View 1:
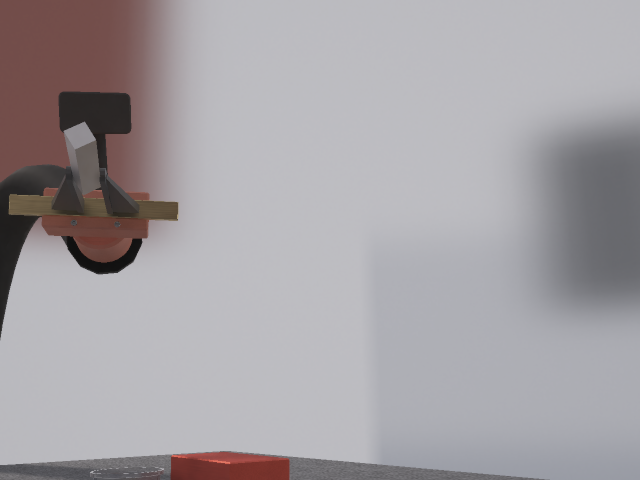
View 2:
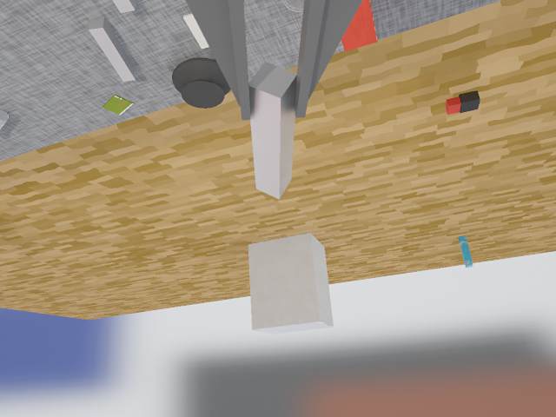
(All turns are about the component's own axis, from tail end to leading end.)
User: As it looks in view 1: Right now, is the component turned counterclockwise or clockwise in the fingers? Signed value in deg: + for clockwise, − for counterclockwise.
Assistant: -32
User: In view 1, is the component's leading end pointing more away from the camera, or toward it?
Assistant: toward
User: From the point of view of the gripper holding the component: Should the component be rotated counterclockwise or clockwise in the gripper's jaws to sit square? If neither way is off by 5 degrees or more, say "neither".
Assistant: counterclockwise
